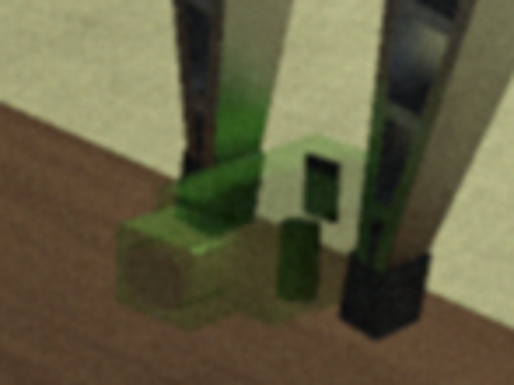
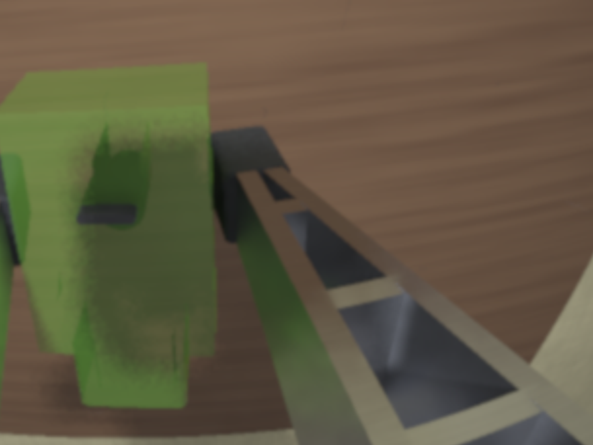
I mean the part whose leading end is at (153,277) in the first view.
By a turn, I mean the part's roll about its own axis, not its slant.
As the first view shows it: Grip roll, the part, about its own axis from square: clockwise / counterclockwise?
Counterclockwise

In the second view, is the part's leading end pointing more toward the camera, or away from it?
Away
